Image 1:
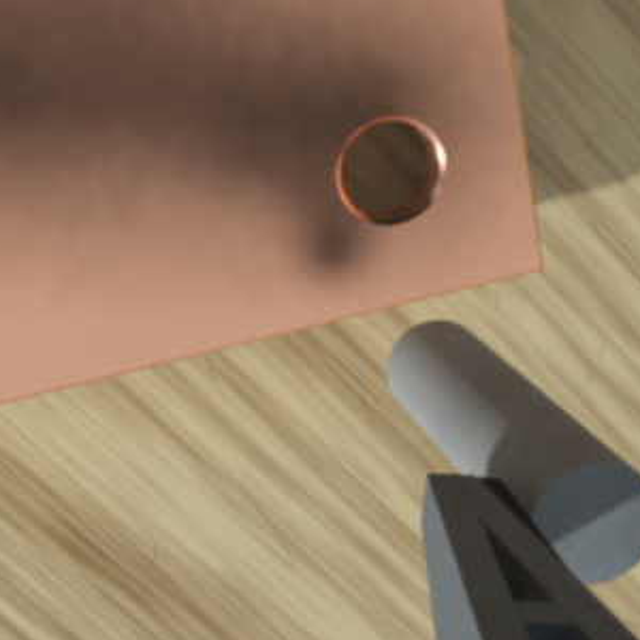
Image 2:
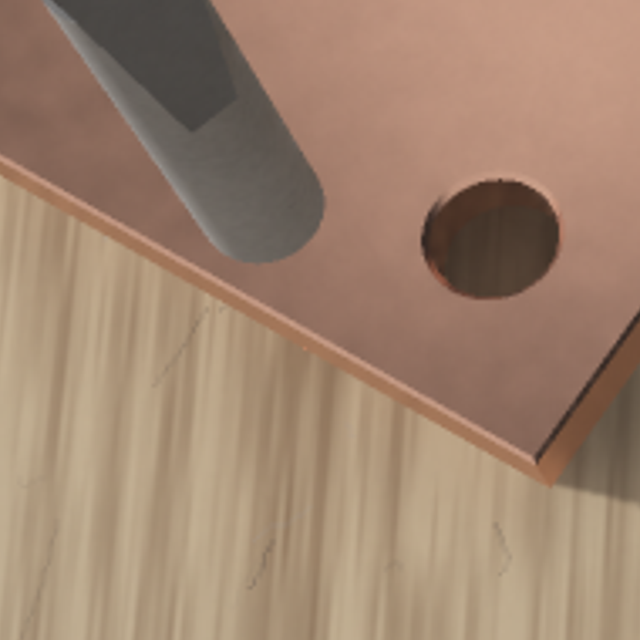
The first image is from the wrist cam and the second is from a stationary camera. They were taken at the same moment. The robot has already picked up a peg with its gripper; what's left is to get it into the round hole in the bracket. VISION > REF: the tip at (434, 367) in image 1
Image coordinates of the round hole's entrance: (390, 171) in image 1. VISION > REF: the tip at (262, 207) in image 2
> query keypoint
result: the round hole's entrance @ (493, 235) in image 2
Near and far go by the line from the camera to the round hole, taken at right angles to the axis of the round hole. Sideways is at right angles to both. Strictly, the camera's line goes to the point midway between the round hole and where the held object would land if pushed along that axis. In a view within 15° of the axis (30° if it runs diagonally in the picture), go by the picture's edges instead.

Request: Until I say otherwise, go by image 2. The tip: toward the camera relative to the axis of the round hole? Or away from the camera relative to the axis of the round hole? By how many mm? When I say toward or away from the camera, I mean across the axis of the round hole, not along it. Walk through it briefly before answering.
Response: Image 2: tip at (262, 207), round hole at (493, 235)
Image 1: tip at (434, 367), round hole at (390, 171)
Let g be the gap along the axis, d the offset away from image 2's camera, and s the offset to the right in image 2
s ≈ -14.5 mm
In image 2 it looks 9.8 mm out along the axis: 0.49 g + 0.87 d + 0.04 s = 9.8
In image 1 it looks 14.8 mm out along the axis: 0.29 g - 0.89 d - 0.36 s = 14.8
Solving: g = 25.5 mm, d = -2.4 mm
Answer: Toward, 2.4 mm

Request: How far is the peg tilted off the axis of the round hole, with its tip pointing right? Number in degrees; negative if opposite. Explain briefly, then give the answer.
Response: Tip at (262, 207)
10 mm back along its center line: (225, 150)
If it were straight, that would be at (222, 148)
The difference has a component of 1.8 px right
At about 13.61 px/mm, that's 1.8 / 13.61 = 0.1 mm
Its tail end leans asin(0.1 / 10) = 1° that way, so its tip points left
Answer: -1

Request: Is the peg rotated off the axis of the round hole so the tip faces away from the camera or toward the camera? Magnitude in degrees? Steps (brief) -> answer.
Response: Tip at (262, 207)
10 mm back along its center line: (225, 150)
If it were straight, that would be at (222, 148)
The difference has a component of 3.8 px toward the camera
At about 11.73 px/mm, that's 3.8 / 11.73 = 0.3 mm
Its tail end leans asin(0.3 / 10) = 2° that way, so its tip points away from the camera
Answer: Away, 2°
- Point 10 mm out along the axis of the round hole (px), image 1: (413, 187)
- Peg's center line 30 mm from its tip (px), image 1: (549, 480)
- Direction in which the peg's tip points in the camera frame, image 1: [-0.07, -0.32, 0.95]
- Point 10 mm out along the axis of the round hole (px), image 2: (463, 182)
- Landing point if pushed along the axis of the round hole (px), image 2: (355, 342)
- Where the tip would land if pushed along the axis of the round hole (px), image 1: (375, 300)

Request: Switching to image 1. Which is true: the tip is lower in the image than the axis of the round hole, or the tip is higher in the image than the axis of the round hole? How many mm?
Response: Lower, 14.7 mm

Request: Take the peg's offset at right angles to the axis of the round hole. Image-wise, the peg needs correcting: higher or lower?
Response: Higher
